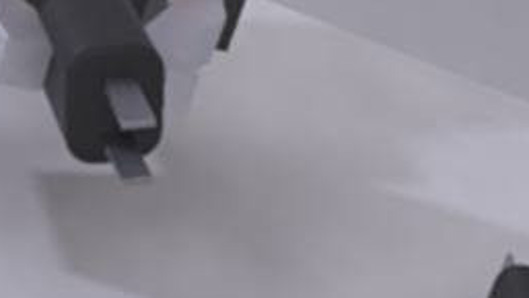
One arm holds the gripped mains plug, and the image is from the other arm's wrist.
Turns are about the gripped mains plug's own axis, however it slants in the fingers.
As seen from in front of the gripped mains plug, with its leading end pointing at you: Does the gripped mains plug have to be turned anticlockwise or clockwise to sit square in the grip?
Clockwise
